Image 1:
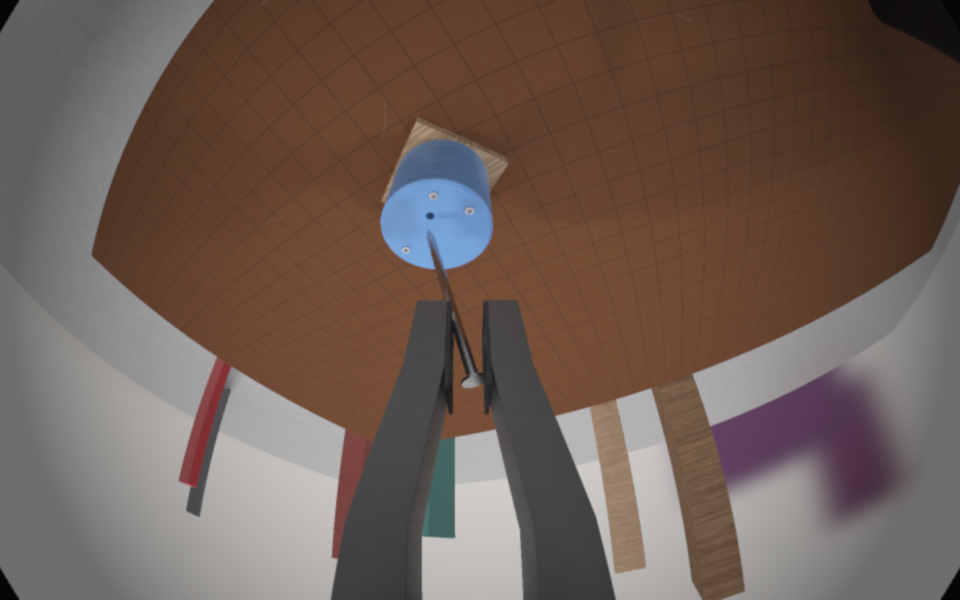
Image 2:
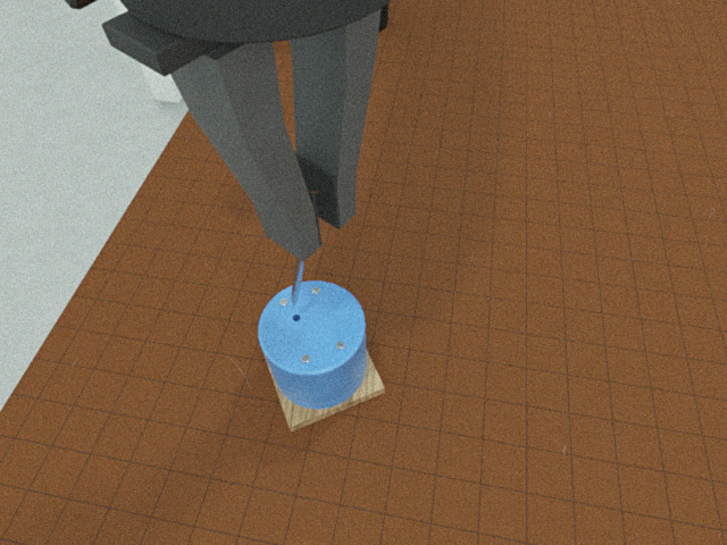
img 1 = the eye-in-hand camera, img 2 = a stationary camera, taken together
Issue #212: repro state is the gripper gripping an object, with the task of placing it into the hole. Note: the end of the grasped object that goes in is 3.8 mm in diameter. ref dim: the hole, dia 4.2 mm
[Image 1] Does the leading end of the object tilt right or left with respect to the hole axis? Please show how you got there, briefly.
Leading end at (428, 229)
50 mm back along its center line: (455, 322)
If it were straight, that would be at (416, 321)
The difference has a component of 39.3 px right
At about 2.95 px/mm, that's 39.3 / 2.95 = 13.3 mm
Its rear end leans asin(13.3 / 50) = 15° that way, so its leading end points left
So: left
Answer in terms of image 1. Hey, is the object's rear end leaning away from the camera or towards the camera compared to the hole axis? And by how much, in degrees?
0 degrees
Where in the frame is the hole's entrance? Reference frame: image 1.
(430, 216)
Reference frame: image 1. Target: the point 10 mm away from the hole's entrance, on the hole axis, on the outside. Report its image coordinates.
(428, 229)
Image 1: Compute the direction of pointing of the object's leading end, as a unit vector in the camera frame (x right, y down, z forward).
[-0.29, -0.76, 0.58]
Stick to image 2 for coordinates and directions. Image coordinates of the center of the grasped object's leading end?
(293, 306)
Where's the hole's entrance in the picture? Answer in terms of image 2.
(296, 317)
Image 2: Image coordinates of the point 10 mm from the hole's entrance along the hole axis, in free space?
(293, 307)
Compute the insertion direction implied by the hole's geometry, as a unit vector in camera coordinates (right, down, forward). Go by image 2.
[0.02, 0.58, 0.81]
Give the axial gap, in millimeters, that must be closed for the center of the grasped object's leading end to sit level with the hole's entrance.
10.8 mm
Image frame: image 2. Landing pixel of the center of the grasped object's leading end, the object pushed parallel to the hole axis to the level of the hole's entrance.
(296, 317)
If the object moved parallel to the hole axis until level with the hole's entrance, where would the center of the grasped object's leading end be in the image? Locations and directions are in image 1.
(430, 215)
